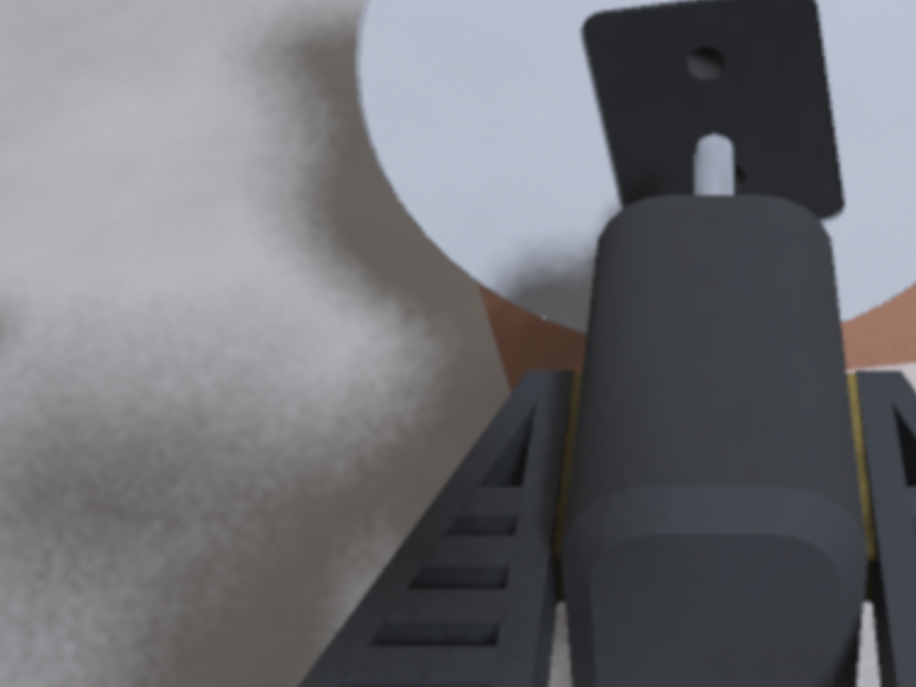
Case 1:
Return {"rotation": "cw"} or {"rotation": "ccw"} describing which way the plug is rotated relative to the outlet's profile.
{"rotation": "cw"}
